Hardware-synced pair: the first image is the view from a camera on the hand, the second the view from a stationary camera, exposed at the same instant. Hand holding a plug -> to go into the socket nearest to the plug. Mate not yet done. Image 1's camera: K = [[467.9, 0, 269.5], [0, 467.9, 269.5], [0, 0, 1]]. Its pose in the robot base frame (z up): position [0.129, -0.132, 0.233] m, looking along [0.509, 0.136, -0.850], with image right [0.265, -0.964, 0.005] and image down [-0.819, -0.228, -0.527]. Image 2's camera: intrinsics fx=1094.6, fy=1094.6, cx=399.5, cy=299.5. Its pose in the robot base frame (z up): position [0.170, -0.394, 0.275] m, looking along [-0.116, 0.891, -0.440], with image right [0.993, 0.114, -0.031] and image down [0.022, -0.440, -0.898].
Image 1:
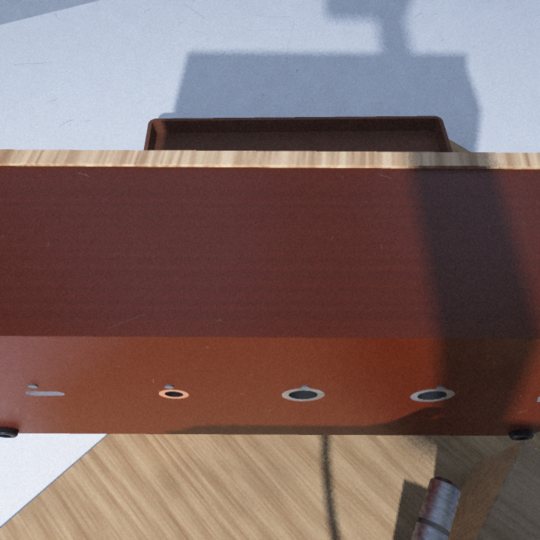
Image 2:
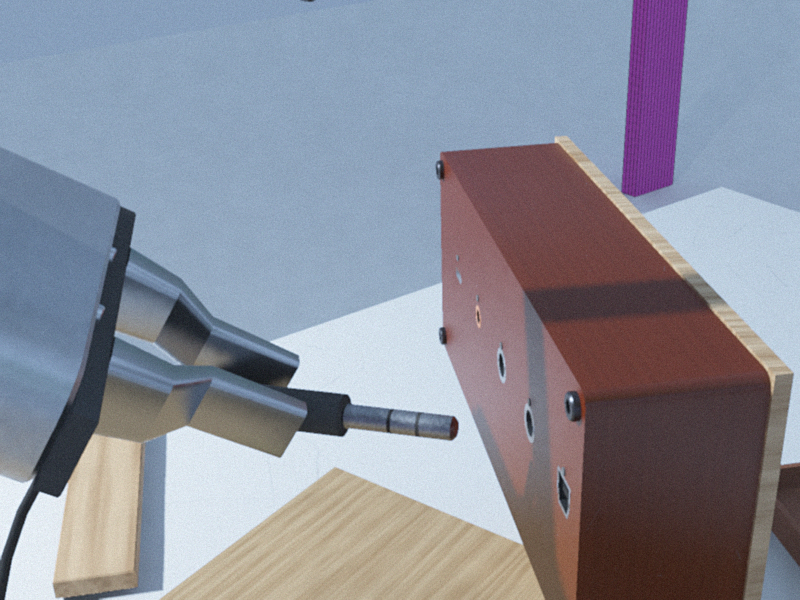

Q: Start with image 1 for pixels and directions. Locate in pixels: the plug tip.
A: (446, 481)

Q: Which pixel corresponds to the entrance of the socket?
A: (432, 395)

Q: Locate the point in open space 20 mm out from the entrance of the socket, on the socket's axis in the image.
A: (449, 489)

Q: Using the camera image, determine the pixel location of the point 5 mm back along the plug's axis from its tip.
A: (439, 505)

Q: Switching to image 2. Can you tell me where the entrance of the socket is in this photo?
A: (529, 423)

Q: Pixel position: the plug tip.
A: (456, 428)

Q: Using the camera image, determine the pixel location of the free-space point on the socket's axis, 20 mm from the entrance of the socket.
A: (451, 431)

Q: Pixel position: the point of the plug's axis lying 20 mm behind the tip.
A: (380, 419)

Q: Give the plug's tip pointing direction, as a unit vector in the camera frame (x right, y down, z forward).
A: [0.95, 0.08, -0.31]

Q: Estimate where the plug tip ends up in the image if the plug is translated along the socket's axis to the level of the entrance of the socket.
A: (529, 420)

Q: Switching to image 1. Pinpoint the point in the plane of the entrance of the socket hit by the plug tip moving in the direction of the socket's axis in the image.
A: (431, 394)

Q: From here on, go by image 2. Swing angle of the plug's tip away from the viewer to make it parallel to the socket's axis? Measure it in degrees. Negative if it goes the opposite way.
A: 24

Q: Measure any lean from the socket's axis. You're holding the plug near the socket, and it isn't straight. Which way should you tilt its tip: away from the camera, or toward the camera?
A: away

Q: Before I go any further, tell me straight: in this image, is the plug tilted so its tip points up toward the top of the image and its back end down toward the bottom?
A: No

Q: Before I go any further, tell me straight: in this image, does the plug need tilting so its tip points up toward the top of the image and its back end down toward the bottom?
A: Yes

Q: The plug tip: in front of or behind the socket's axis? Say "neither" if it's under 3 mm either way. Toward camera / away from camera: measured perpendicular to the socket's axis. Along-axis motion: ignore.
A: neither
